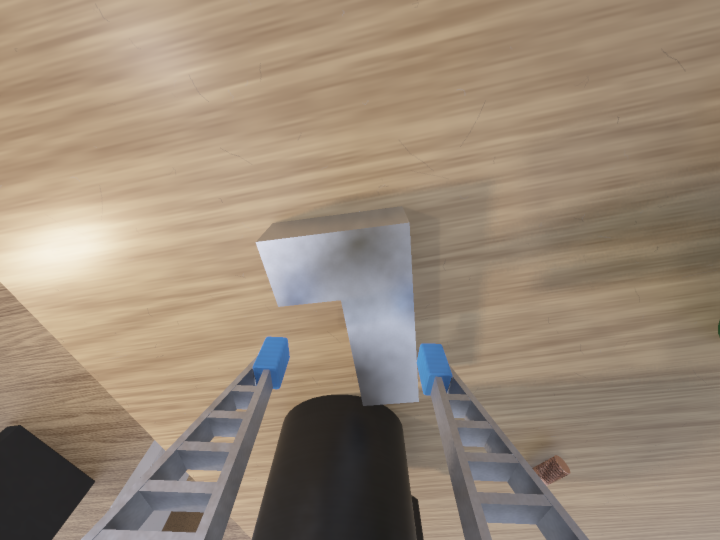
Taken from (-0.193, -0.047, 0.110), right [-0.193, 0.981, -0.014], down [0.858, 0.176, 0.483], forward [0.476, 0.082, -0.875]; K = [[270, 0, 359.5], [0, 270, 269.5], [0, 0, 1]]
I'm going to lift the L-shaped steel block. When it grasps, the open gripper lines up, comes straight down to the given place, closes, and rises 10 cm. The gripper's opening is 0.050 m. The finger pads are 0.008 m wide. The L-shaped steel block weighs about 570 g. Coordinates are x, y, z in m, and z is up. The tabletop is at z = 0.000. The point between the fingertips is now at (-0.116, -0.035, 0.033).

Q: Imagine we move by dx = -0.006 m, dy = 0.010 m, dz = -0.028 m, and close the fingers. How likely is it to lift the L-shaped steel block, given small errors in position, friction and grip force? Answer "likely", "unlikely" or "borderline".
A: likely

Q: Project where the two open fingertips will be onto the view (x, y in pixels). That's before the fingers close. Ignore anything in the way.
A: (326, 297) and (432, 302)
